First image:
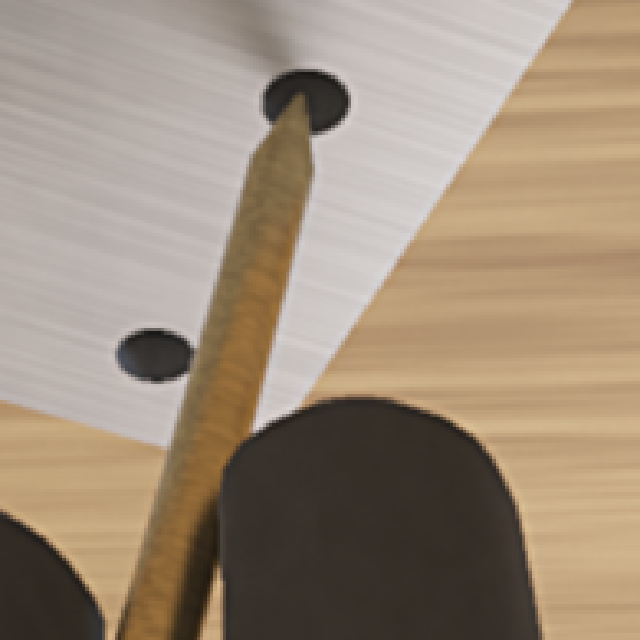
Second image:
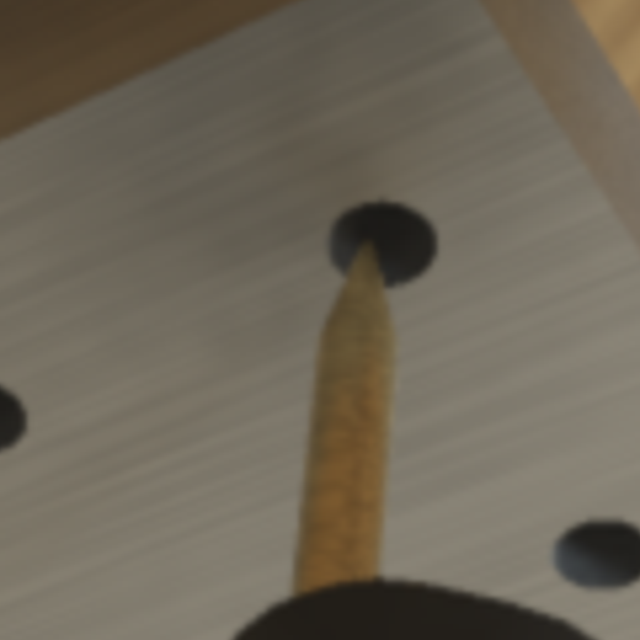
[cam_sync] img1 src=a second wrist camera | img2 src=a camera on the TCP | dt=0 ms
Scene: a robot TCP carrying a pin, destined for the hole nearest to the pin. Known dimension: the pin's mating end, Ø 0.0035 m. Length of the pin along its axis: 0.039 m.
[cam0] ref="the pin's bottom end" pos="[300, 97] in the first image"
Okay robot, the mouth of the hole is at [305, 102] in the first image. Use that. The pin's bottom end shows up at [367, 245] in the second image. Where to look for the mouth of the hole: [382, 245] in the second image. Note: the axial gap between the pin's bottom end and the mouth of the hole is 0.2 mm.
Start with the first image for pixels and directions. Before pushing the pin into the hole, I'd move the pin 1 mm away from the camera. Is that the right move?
No. Swing the pin's back end 14.1 degrees right and 3.8 degrees toward the camera, pivoting on its leading end. Then make that move, and slide it straight in.
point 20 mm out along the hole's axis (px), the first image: [332, 396]
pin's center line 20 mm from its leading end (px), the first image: [220, 403]
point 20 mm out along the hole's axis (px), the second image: [387, 591]
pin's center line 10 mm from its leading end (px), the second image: [349, 441]
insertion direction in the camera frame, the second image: [0.07, -0.55, 0.83]
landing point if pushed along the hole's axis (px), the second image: [367, 242]
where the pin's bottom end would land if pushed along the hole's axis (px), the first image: [300, 94]
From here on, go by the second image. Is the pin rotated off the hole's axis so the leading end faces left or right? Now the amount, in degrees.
4.6 degrees right
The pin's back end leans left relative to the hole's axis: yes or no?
yes
